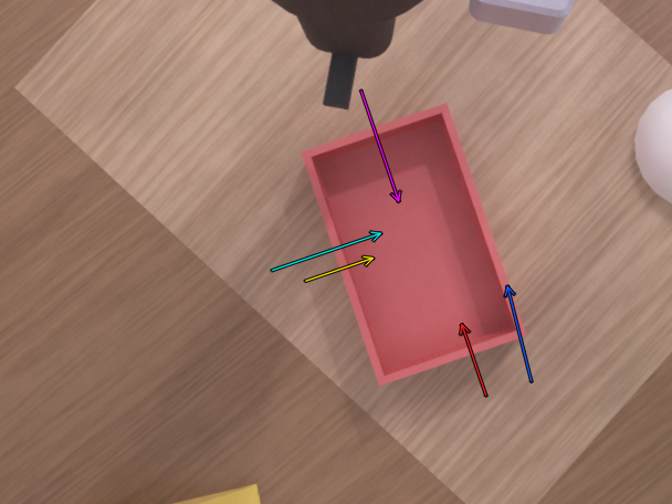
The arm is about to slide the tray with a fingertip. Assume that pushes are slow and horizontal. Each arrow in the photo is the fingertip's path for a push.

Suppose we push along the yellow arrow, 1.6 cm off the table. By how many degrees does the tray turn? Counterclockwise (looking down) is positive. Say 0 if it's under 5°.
0
